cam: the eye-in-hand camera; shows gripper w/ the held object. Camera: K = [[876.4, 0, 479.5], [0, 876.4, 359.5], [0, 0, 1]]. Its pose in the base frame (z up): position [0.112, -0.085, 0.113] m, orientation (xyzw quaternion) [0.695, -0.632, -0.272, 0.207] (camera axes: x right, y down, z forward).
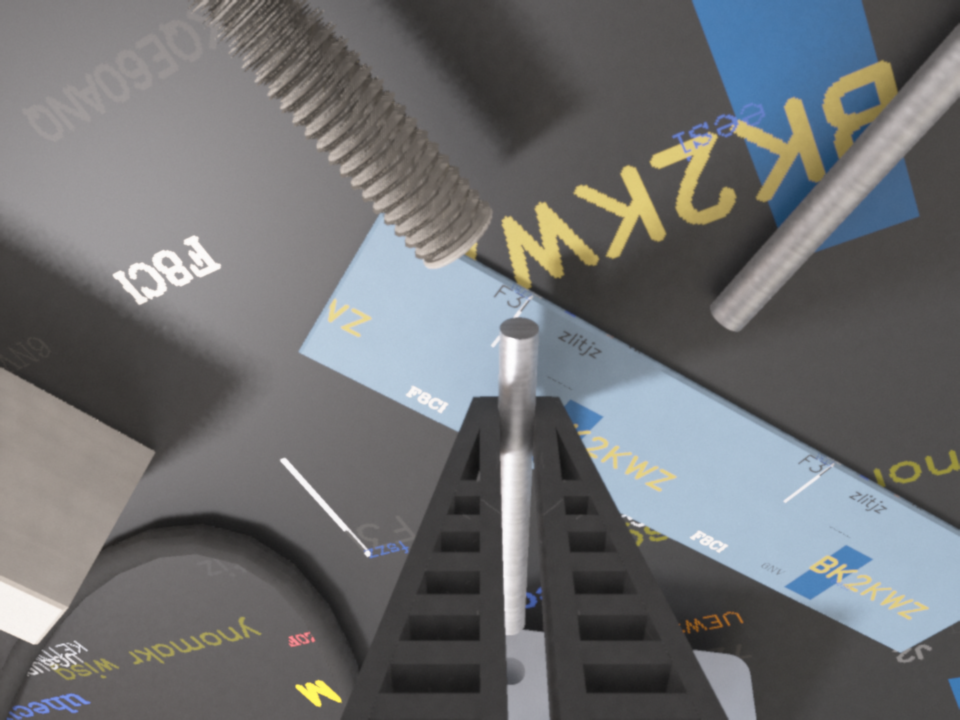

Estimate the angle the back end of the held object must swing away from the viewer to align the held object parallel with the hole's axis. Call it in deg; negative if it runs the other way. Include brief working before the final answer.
If it were straight, the held object would be seen about 34° from end-on
It's seen about 36° from end-on
Its back end leans 36 - 34 = 2° away from the viewer, so its tip points toward the viewer
Answer: -2
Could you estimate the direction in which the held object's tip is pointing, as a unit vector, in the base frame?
[-1.00, -0.06, 0.04]
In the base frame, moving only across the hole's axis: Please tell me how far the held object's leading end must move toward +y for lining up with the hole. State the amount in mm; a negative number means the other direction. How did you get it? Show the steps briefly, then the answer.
Move to the right ≈ 1.0 mm, along [0.02, -1.00, -0.01]
Move away from the viewer ≈ -2.0 mm, along [0.00, 0.01, -1.00]
y: 1.0 × -1.0 + -2.0 × 0.01 = -1.0 mm
Answer: -1.0
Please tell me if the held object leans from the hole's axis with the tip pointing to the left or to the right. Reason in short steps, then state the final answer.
Tip at (509, 622)
50 mm back along its center line: (515, 431)
If it were straight, that would be at (525, 441)
The difference has a component of 10.5 px to the left
At about 6.23 px/mm, that's 10.5 / 6.23 = 1.7 mm
Its back end leans asin(1.7 / 50) = 2° that way, so its tip points to the right
Answer: right
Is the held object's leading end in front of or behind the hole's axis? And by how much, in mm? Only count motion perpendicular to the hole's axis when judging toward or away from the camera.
2.0 mm behind
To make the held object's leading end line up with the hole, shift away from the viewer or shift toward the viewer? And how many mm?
2.0 mm toward
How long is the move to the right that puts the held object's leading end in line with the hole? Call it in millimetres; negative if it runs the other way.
1.0
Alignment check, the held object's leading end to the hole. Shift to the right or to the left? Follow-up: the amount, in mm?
1.0 mm right
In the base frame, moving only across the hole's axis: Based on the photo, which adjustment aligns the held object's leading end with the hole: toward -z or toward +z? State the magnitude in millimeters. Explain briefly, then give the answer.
Move to the right ≈ 1.0 mm, along [0.02, -1.00, -0.01]
Move away from the viewer ≈ -2.0 mm, along [0.00, 0.01, -1.00]
z: 1.0 × -0.01 + -2.0 × -1.0 = 2.0 mm
Answer: 2.0 mm +z
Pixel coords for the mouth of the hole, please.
(510, 671)
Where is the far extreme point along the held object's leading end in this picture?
(510, 610)
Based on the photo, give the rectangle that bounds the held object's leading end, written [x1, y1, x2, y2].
[494, 610, 524, 635]
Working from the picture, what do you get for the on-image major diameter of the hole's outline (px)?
31
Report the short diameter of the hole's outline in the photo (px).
27
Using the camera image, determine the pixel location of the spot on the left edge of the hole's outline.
(495, 669)
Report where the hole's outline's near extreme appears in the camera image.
(508, 685)
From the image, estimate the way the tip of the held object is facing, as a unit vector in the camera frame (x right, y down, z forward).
[0.00, 0.80, 0.60]
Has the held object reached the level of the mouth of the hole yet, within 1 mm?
no
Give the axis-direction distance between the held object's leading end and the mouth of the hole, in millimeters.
14.1
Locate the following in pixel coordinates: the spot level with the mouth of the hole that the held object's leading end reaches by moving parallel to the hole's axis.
(506, 661)
